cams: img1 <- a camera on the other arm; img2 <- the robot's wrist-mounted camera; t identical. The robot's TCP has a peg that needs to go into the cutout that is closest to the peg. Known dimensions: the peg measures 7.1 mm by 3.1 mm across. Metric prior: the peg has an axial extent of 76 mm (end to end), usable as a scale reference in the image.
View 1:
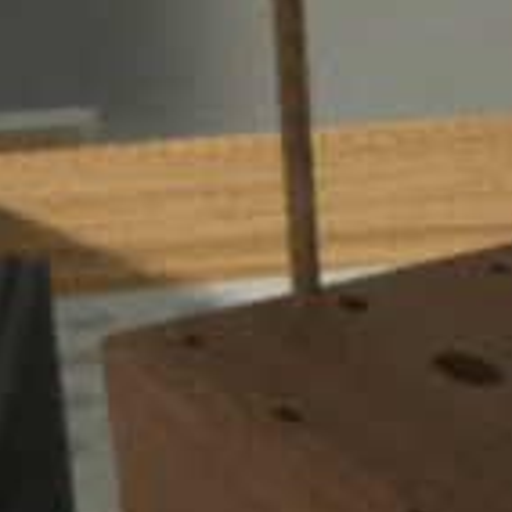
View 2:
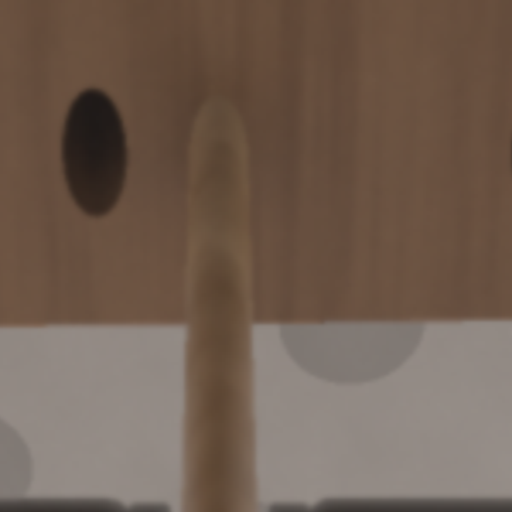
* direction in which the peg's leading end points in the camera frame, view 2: [0.02, -0.53, 0.85]
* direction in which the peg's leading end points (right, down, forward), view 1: [0.07, 0.95, 0.31]
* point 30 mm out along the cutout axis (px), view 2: (75, 465)
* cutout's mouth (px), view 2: (94, 153)
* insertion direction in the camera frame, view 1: [0.09, 0.96, 0.28]

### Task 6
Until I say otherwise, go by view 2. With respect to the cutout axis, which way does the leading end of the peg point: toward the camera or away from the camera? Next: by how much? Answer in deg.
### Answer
away, 2.0°
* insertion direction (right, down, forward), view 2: [0.00, -0.56, 0.83]

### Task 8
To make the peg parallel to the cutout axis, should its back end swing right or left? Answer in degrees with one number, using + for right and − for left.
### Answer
1.0
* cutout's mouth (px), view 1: (352, 304)
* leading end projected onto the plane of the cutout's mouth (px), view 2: (218, 156)
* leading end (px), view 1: (307, 311)
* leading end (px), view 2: (218, 159)
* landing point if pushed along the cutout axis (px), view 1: (307, 313)
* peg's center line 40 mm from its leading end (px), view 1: (288, 12)
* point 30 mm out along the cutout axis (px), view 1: (333, 84)
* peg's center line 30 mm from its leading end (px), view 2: (219, 451)

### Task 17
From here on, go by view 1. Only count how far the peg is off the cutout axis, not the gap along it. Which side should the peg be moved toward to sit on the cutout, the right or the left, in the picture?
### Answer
right

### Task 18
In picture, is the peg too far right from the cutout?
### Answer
No
